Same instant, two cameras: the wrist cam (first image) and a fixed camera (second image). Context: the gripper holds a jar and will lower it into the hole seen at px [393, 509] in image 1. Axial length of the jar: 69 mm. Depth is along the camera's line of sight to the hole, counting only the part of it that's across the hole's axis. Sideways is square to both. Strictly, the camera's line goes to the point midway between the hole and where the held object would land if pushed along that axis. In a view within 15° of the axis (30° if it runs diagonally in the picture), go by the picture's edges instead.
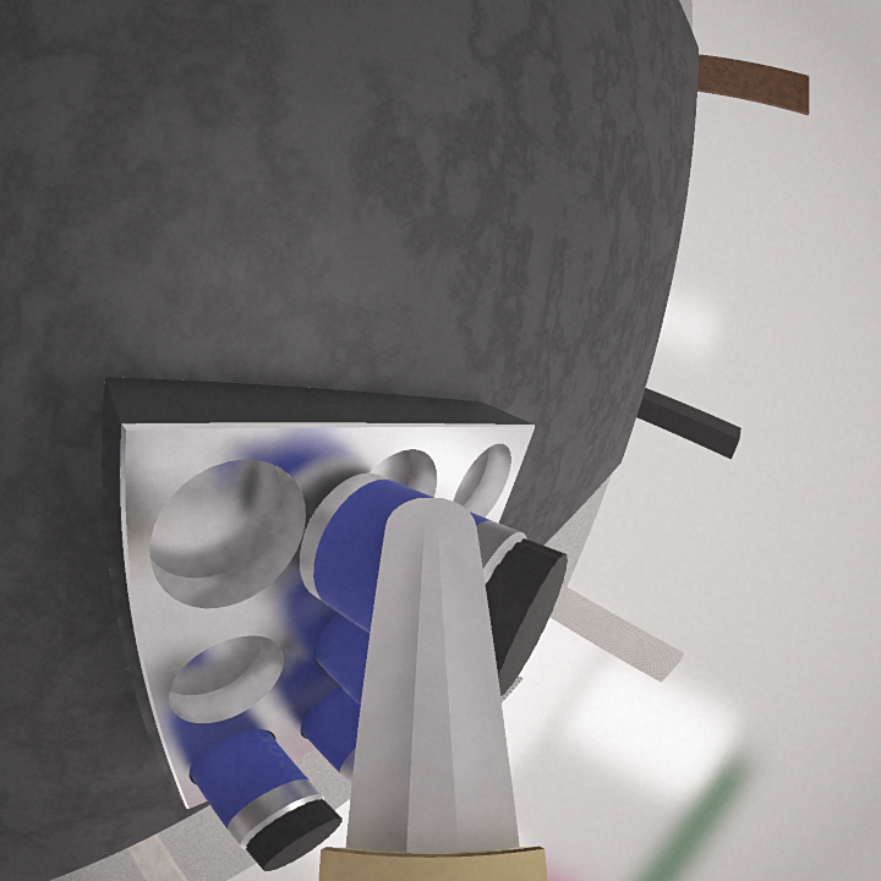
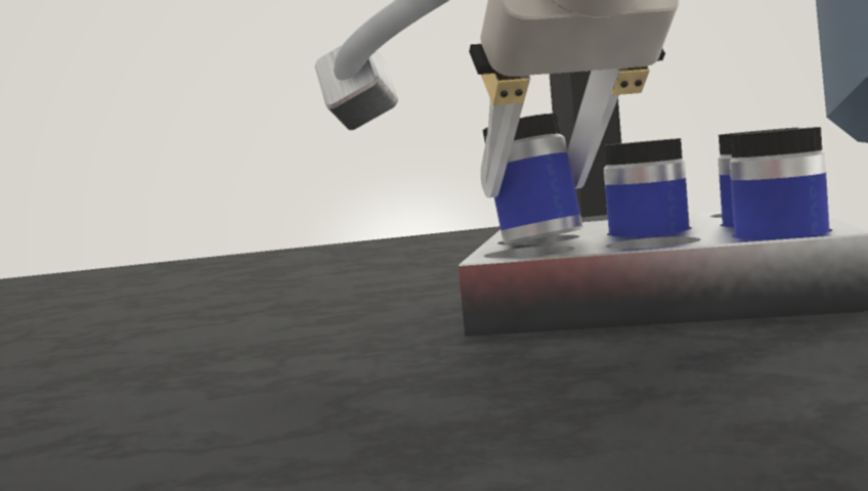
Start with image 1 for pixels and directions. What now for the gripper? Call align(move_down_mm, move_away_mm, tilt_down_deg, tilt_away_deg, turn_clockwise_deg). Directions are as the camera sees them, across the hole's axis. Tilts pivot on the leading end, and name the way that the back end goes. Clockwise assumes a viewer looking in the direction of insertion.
align(-17.8, 16.7, 9, 0, 0)
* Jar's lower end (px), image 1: [349, 536]
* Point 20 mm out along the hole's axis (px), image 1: [431, 535]
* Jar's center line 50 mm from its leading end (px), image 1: [474, 601]
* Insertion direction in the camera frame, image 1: [-0.74, -0.39, 0.55]
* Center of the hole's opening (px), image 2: [538, 239]
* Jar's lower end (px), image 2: [543, 237]
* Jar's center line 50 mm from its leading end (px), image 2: [526, 154]
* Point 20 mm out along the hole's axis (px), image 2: [535, 207]
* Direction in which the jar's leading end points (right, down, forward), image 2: [0.20, 0.98, -0.02]
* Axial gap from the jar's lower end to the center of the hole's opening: 3.5 mm
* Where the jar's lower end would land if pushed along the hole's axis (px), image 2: [543, 243]
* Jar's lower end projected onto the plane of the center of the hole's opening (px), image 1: [342, 531]
